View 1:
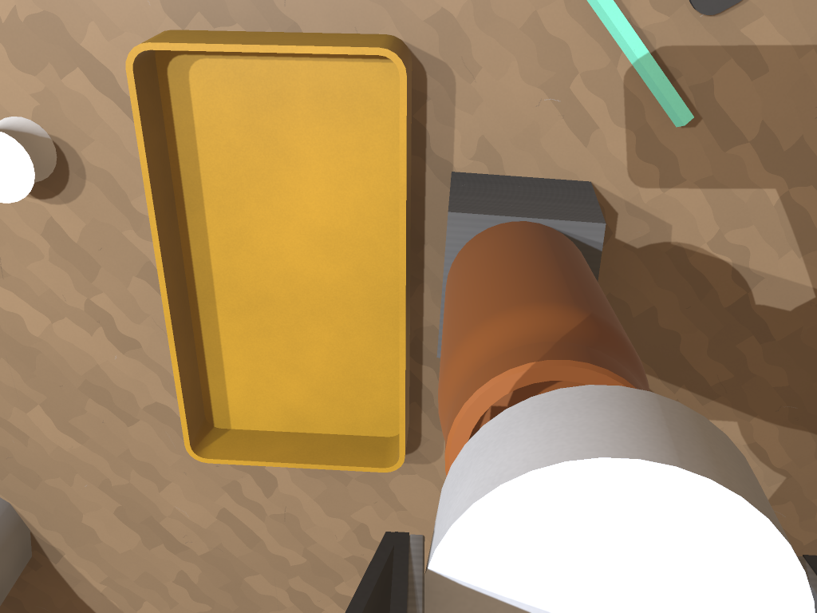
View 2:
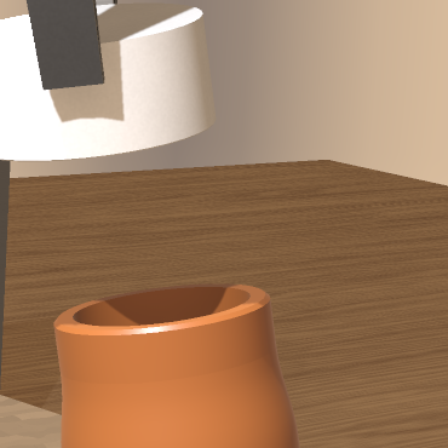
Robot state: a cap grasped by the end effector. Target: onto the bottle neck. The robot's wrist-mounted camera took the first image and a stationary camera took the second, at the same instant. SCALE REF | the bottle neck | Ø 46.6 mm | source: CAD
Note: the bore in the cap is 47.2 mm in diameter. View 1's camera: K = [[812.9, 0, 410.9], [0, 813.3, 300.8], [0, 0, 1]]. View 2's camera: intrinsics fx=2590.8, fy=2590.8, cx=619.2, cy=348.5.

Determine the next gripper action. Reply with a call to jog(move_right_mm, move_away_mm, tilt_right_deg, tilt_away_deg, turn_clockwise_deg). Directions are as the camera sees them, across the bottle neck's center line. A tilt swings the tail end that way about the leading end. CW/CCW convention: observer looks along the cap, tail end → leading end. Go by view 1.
jog(-4.4, 8.5, 4, 1, 0)
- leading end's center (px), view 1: (597, 532)
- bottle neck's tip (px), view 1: (555, 464)
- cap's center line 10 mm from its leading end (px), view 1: (602, 570)
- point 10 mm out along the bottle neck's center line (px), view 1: (561, 489)
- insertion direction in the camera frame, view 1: [0.06, -0.31, 0.95]
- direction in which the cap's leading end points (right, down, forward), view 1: [0.14, -0.30, 0.94]
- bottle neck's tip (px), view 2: (162, 306)
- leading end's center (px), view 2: (94, 133)
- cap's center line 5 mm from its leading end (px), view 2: (91, 110)
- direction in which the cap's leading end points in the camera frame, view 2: [0.08, 0.95, 0.30]
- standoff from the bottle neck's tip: 38.6 mm
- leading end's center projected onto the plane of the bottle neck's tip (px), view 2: (118, 309)
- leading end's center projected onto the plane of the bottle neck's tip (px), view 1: (568, 424)
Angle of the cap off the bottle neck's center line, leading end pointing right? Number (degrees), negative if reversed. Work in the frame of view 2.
0
